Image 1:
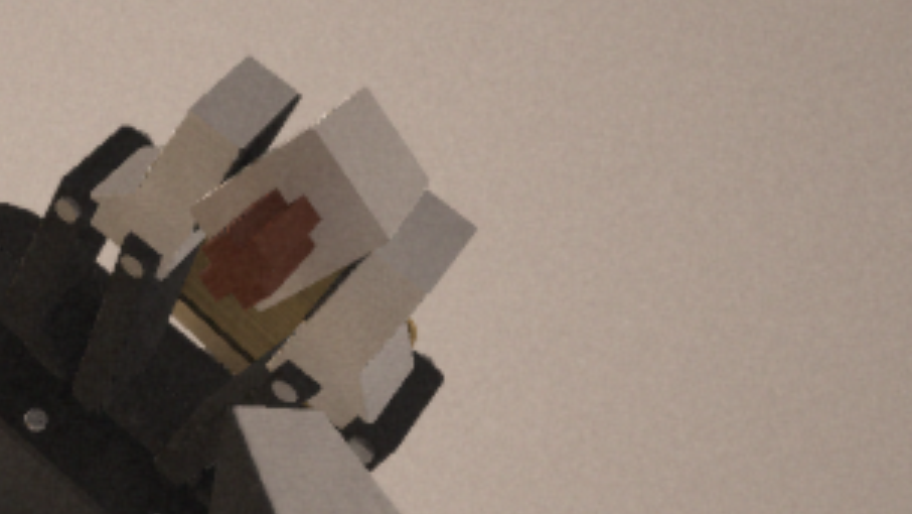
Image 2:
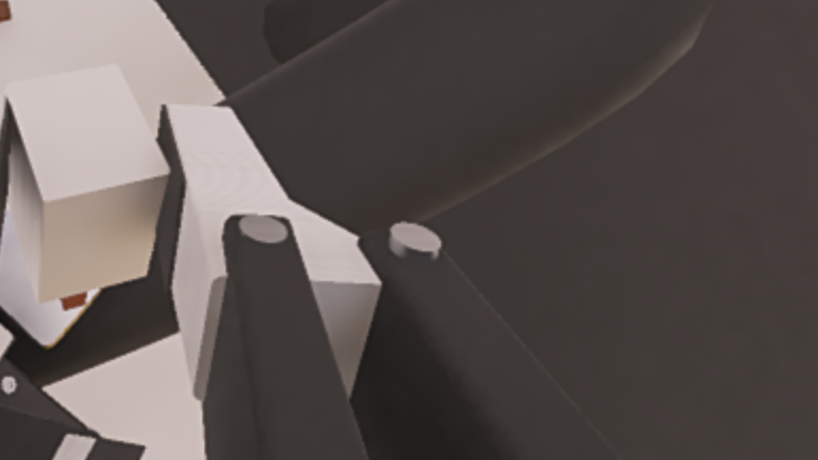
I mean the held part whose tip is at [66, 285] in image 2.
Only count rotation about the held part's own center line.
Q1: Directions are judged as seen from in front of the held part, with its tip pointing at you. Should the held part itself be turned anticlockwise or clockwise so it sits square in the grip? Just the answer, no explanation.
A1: Anticlockwise
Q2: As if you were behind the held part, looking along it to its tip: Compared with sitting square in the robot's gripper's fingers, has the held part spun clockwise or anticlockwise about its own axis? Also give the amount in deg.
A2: 19° anticlockwise
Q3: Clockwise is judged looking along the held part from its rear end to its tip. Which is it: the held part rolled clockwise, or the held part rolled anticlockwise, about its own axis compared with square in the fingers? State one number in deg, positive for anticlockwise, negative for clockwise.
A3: +19
